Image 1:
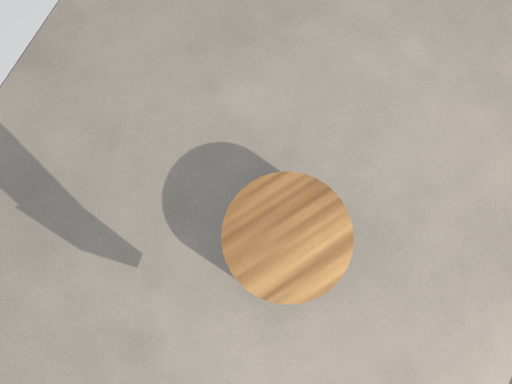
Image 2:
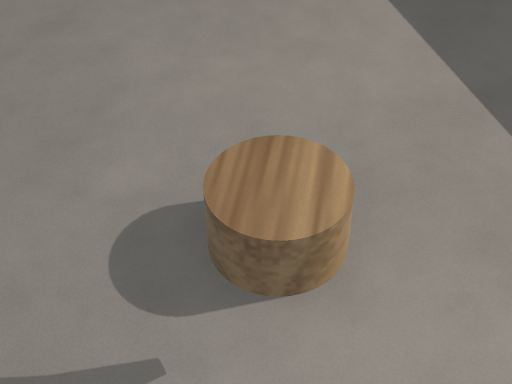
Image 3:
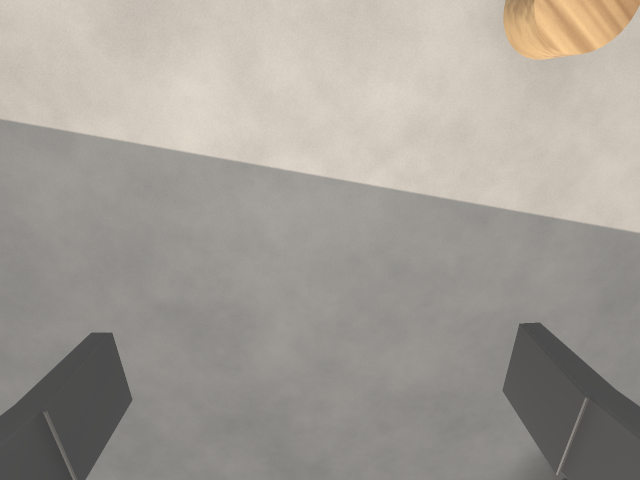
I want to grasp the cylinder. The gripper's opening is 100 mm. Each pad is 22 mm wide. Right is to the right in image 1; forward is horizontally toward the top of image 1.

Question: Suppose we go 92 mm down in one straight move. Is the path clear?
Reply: Yes.
